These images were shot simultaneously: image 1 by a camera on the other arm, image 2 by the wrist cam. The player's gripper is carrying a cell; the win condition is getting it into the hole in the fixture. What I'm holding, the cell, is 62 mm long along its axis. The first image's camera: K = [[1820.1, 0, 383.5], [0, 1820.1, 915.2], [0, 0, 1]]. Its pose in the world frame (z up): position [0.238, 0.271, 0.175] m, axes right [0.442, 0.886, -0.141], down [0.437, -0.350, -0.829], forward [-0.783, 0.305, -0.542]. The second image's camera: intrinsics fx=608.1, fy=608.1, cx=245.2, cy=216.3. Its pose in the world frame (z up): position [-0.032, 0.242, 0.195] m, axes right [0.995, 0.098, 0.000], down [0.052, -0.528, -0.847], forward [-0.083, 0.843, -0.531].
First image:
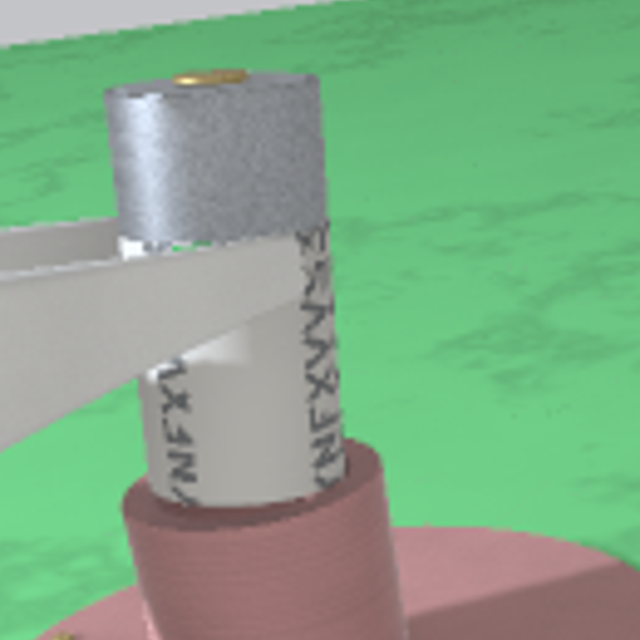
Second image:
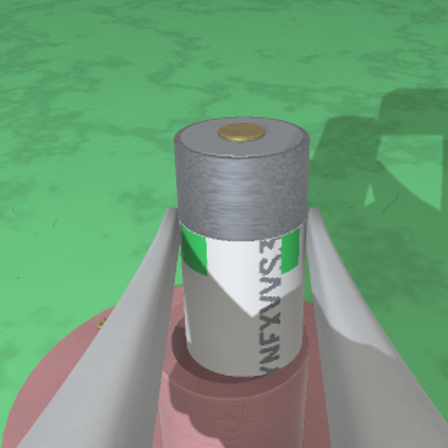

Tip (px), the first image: [247, 478]
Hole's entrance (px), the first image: [250, 479]
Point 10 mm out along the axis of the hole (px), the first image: [239, 422]
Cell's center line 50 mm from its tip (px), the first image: [218, 160]
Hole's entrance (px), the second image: [231, 338]
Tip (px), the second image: [244, 339]
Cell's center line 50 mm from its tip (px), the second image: [242, 176]
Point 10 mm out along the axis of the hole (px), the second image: [230, 311]
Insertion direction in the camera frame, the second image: [0.00, 0.85, 0.53]
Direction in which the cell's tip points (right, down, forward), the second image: [0.01, 0.90, 0.43]
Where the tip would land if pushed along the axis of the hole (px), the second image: [244, 343]
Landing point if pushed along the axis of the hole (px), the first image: [249, 489]
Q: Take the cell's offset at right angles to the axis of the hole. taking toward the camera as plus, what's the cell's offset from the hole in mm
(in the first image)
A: +4.5 mm
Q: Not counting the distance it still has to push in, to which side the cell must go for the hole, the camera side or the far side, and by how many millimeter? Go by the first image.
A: To the far side, 4.5 mm.
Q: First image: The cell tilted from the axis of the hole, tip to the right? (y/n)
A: No
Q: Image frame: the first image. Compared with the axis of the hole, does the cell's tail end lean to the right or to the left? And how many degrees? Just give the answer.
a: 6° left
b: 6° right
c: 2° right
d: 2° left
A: b
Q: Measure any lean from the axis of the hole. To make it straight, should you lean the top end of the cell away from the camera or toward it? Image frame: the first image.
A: toward
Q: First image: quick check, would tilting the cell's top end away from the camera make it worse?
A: yes
